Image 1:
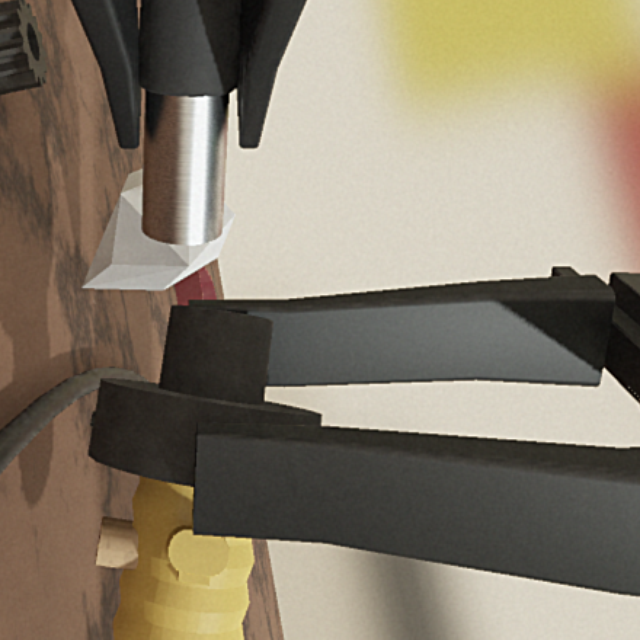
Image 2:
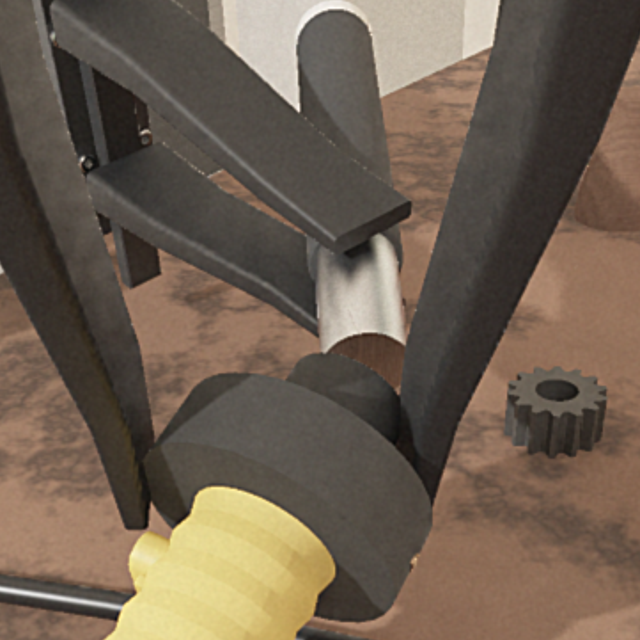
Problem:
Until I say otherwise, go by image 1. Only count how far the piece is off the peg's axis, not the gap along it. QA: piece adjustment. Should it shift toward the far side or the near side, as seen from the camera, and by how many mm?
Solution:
Far side, 4.0 mm

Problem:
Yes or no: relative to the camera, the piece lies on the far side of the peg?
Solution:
No

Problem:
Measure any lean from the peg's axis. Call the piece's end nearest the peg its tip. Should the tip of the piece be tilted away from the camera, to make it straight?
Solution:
No

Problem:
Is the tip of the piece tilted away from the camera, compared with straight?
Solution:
Yes

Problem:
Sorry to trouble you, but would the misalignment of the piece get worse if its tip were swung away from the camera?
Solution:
Yes

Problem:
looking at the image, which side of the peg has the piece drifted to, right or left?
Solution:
right

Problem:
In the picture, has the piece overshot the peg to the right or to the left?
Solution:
It has overshot to the right.

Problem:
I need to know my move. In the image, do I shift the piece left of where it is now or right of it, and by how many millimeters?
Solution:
Left of it, 9.4 mm

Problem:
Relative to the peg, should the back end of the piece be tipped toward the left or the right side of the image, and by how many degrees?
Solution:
Toward the right side, 6 degrees

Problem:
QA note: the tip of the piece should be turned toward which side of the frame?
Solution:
Left
